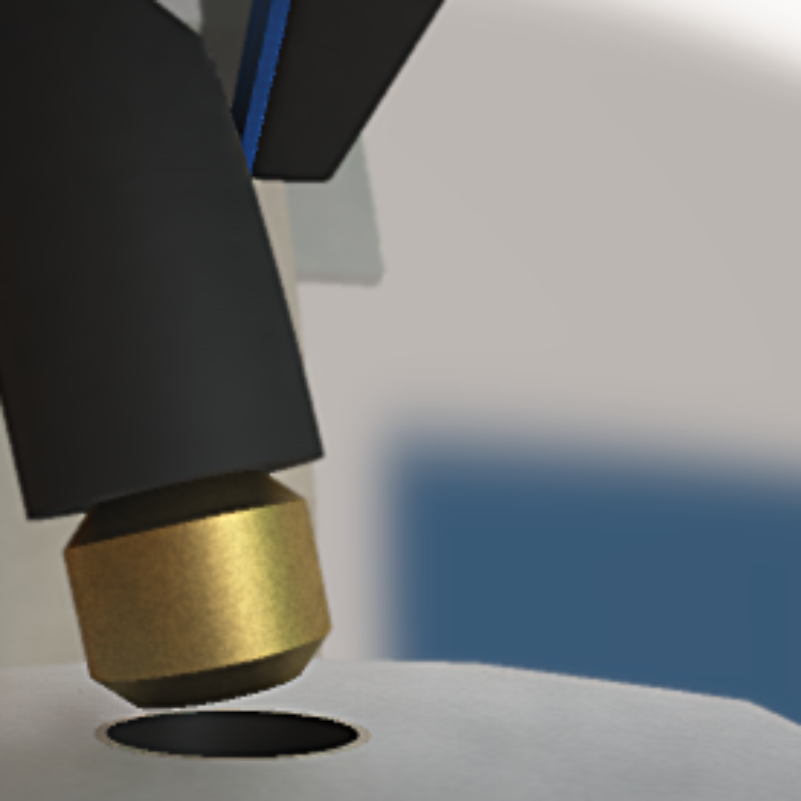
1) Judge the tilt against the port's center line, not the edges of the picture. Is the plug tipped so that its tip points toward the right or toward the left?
Its tip points toward the right.
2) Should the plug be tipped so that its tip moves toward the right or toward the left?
Its tip should move toward the left.
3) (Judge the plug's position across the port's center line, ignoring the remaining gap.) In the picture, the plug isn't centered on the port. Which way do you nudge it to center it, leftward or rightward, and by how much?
Rightward, 1 mm
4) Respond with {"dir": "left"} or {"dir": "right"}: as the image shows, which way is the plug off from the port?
{"dir": "left"}
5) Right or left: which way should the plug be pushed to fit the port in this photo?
It should be pushed to the right.
